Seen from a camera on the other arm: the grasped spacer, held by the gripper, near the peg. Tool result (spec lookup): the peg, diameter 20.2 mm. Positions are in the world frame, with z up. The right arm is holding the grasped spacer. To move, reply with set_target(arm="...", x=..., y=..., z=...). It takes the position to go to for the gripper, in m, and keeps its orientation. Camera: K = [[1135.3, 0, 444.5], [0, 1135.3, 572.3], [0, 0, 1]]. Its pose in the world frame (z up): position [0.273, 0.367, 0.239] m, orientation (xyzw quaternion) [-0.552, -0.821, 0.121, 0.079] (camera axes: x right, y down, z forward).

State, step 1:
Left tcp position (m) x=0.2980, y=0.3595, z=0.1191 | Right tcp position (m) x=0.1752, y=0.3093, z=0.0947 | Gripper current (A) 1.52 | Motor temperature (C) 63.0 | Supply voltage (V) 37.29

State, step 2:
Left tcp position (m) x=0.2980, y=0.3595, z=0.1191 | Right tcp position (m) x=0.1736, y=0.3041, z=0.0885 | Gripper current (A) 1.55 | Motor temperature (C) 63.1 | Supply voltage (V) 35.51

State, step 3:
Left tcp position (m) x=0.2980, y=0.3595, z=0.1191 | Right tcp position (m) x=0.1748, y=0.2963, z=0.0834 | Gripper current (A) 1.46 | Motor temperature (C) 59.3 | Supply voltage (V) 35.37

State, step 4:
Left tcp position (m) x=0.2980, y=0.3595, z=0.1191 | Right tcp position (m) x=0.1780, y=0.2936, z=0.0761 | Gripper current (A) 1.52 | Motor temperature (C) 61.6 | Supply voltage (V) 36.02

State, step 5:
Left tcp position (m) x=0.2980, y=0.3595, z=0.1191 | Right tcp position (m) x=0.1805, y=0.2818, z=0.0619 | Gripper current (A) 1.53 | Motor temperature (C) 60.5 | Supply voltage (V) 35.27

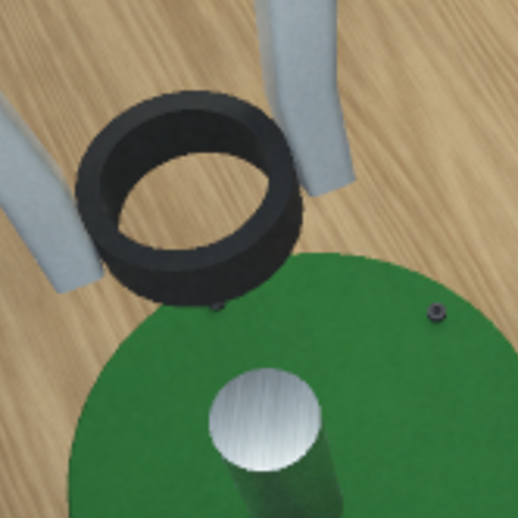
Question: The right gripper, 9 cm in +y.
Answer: set_target(arm="right", x=0.1805, y=0.3718, z=0.0619)
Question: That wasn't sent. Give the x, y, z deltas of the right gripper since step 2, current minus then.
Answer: x=0.0069, y=-0.0223, z=-0.0266
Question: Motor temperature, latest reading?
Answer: 60.5 C
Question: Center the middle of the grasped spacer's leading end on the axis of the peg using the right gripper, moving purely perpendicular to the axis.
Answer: set_target(arm="right", x=0.2088, y=0.3063, z=0.0619)
